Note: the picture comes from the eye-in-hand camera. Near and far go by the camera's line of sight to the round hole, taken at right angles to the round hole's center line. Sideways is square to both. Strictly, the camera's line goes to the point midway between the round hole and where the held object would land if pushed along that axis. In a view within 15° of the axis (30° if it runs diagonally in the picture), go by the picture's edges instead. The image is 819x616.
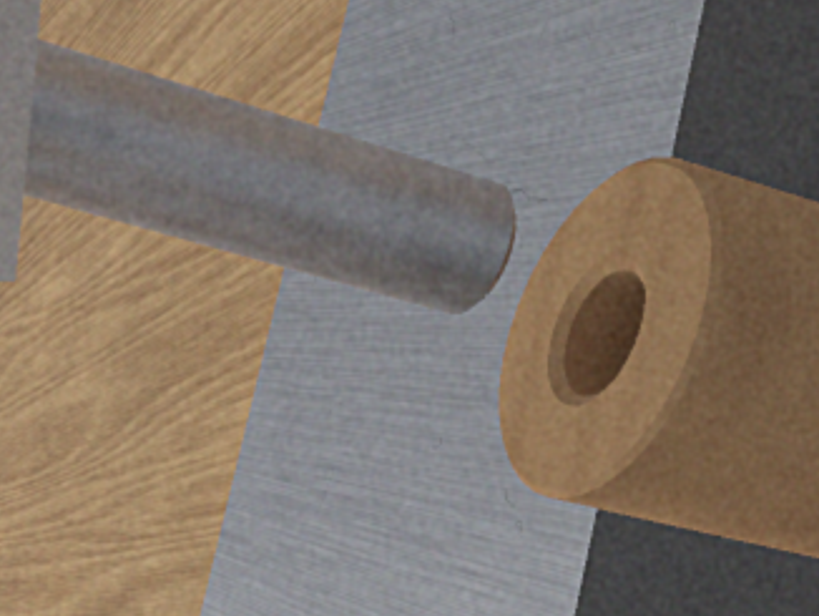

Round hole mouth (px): (594, 331)
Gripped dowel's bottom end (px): (483, 252)
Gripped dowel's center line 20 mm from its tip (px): (128, 147)
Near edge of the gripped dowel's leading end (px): (509, 258)
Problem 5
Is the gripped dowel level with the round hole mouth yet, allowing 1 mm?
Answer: No
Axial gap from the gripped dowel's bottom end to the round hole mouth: 11 mm
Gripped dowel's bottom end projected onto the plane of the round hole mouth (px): (655, 299)
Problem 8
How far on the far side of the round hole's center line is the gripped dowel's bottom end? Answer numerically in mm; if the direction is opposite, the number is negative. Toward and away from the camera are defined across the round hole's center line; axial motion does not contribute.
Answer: -4
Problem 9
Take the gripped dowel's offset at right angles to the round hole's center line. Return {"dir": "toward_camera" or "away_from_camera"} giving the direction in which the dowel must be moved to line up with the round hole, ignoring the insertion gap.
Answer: {"dir": "away_from_camera"}
